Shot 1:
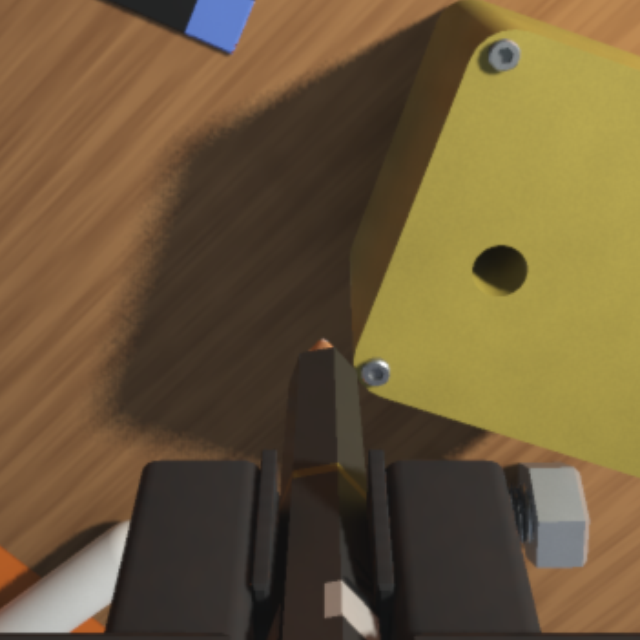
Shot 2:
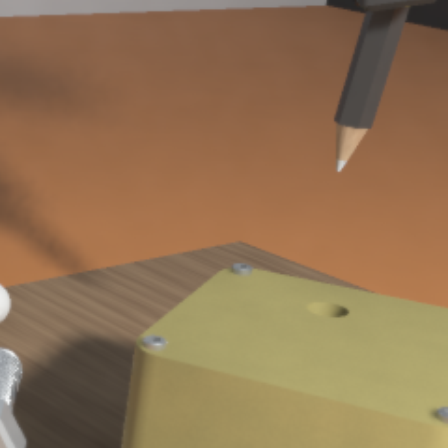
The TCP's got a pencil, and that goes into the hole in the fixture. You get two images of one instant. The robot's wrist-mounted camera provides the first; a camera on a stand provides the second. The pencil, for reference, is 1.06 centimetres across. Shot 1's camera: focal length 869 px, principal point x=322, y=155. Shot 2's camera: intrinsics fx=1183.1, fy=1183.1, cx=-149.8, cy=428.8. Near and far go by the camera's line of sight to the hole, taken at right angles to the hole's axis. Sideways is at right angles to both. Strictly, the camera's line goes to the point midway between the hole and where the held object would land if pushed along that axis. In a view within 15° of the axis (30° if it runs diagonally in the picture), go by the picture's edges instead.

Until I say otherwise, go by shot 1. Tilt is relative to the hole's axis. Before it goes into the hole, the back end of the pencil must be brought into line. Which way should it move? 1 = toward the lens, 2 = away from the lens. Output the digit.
2

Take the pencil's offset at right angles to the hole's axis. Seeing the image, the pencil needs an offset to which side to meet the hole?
The right

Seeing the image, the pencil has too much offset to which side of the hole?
The left

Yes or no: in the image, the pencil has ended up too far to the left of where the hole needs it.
Yes

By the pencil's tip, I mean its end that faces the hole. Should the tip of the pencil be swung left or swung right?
It should be swung right.

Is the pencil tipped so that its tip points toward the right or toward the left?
Its tip points toward the left.

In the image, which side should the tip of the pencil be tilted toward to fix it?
Right
